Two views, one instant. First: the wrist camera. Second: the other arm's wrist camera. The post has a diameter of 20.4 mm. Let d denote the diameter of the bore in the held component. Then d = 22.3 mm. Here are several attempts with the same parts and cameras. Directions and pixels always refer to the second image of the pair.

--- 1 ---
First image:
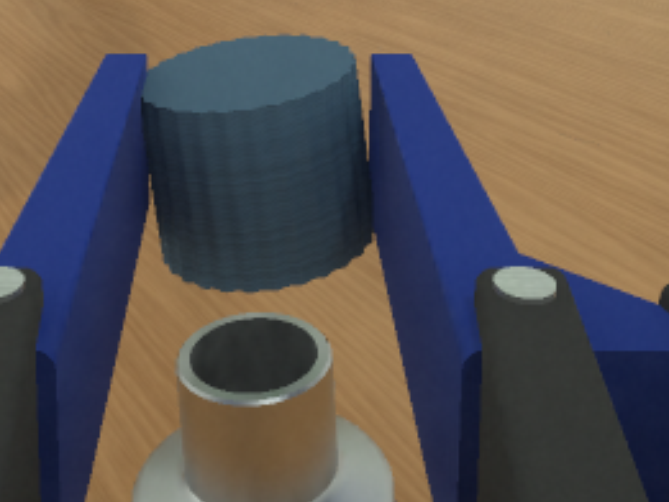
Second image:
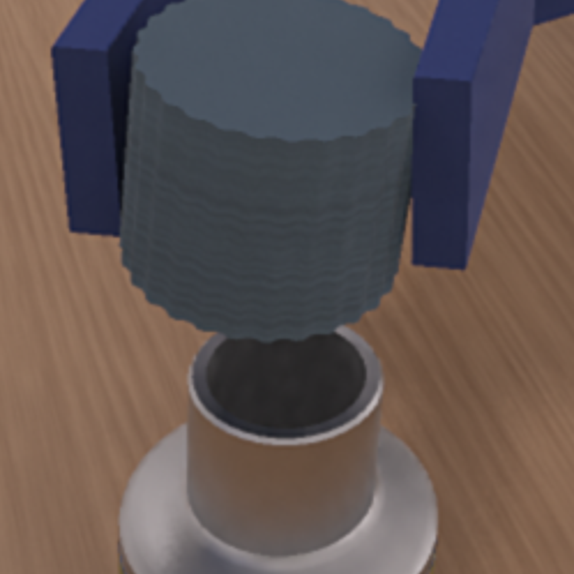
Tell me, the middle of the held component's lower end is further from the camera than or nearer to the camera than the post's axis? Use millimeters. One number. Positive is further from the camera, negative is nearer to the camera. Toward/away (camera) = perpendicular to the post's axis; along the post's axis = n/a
-0.2

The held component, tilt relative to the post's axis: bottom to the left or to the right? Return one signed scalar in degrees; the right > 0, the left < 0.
-4

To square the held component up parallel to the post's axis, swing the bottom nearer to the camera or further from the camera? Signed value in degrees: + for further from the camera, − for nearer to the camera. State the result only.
-1

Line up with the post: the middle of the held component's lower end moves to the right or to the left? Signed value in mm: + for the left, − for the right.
-3.1

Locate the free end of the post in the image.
[286, 372]

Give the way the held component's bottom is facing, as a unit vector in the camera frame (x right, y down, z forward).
[-0.16, 0.88, 0.44]

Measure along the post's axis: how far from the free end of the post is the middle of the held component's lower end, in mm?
16.0 mm

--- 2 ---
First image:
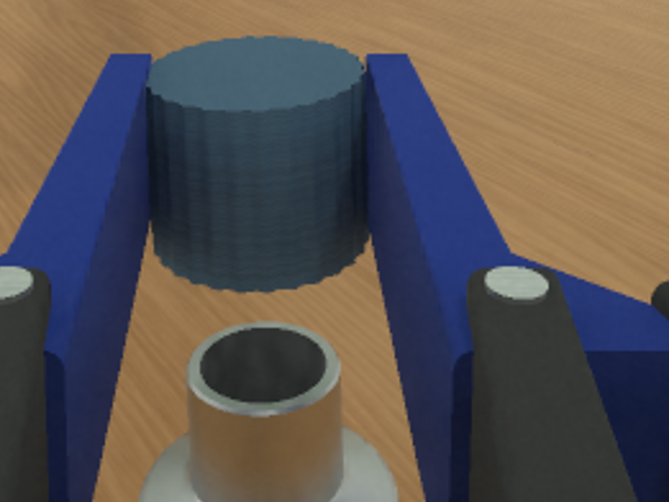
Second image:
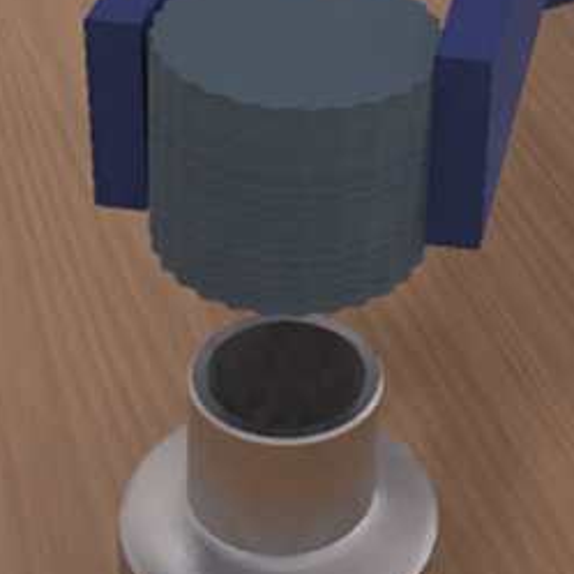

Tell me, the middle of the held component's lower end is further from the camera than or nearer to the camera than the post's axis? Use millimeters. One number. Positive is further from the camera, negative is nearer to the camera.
0.3

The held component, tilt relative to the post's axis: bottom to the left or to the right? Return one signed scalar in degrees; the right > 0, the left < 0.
0

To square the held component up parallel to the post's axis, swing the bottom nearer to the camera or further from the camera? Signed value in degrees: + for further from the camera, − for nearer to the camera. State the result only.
0

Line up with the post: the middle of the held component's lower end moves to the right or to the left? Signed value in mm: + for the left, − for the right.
-0.3

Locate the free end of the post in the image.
[286, 372]

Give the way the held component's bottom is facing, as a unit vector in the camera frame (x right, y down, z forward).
[-0.09, 0.90, 0.43]

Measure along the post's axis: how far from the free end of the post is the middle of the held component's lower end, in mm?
18.2 mm

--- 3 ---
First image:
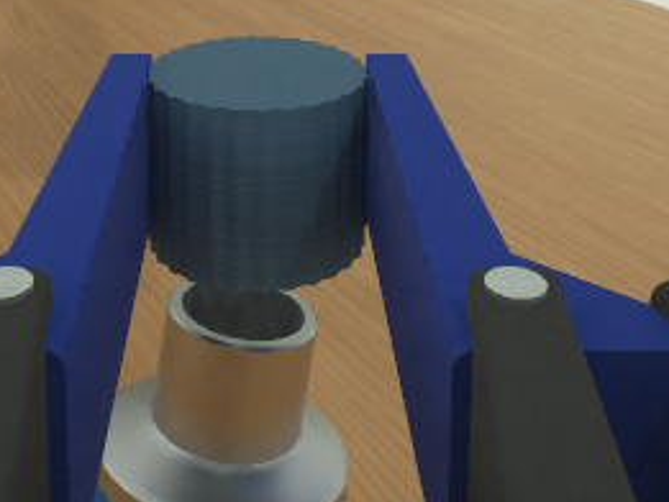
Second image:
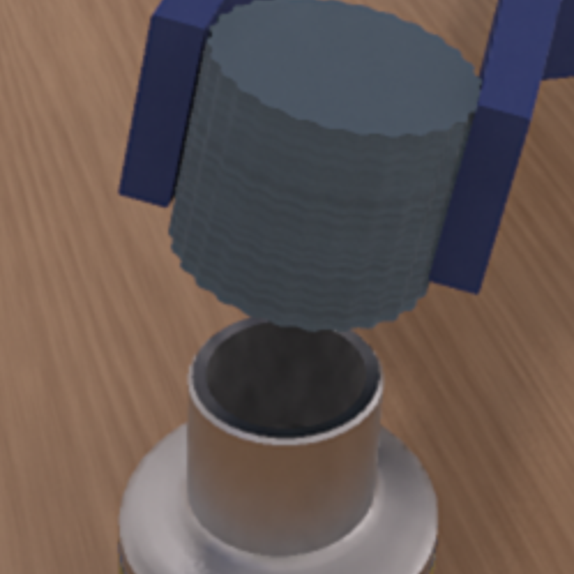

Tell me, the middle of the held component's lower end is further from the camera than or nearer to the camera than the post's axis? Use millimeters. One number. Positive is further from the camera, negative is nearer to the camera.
5.0

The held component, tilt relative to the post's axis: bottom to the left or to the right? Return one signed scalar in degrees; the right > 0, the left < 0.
-9

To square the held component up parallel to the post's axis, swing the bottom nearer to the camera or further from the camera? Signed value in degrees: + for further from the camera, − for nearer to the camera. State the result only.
2

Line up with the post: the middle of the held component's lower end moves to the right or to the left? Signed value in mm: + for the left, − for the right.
1.0

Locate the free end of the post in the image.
[286, 372]

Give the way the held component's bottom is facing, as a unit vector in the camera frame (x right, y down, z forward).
[-0.24, 0.89, 0.38]

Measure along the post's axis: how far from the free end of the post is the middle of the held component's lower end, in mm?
12.4 mm
